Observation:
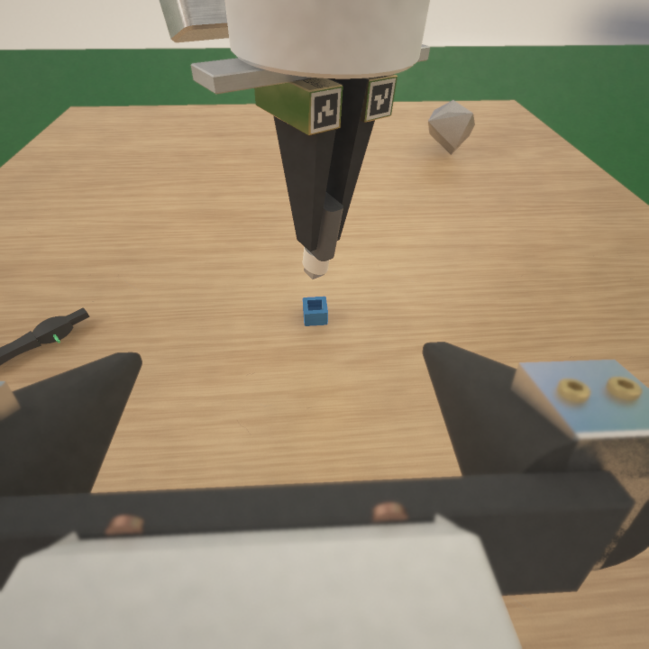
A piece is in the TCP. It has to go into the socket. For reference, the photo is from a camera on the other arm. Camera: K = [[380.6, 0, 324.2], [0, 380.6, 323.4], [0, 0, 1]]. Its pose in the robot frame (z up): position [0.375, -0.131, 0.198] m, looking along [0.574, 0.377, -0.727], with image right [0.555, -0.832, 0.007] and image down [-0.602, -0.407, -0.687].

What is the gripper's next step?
Tilt the piece's back end 7 degrees to the left, pivoting on its tip. Twist it 32 degrees clockwise, as seen from its back end. Move the piece 4.8 mm toward the viewer. Then guide it straight in.
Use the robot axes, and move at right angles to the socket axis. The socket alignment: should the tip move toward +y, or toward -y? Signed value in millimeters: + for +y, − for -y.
-3.0
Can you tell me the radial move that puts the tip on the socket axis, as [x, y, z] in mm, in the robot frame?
[-3.7, -3.0, 0.0]
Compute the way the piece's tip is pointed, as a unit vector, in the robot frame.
[-0.04, 0.12, -0.99]
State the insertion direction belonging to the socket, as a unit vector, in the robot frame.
[0.00, 0.00, -1.00]
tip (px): (314, 273)
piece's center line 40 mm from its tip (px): (321, 221)
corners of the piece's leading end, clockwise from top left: (304, 271), (315, 266), (324, 275), (312, 279)
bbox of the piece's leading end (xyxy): [304, 266, 324, 279]
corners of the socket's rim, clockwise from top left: (307, 300), (321, 299), (323, 309), (308, 310)
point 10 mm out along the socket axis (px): (314, 294)
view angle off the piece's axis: 49 degrees
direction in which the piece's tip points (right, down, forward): [-0.13, 0.66, 0.74]
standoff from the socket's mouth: 24.7 mm
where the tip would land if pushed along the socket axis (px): (314, 300)
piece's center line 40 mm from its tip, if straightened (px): (313, 220)
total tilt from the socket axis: 7 degrees
